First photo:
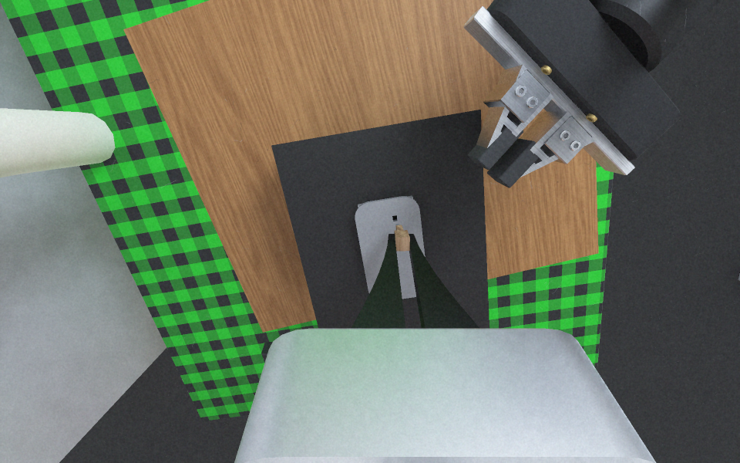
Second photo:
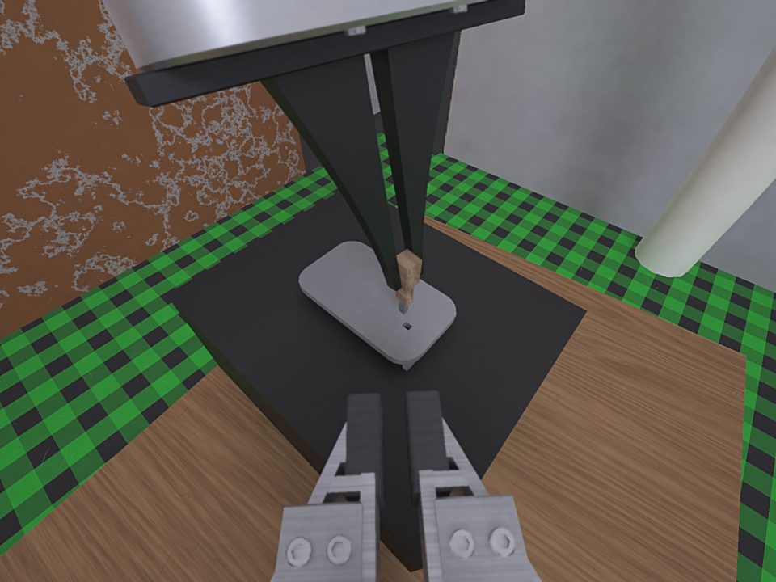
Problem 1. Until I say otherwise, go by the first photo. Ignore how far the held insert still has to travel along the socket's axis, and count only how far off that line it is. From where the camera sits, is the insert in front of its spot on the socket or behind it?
behind
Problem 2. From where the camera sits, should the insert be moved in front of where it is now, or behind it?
in front
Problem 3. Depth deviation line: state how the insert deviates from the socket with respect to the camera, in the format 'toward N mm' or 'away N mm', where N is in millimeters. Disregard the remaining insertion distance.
away 3.0 mm
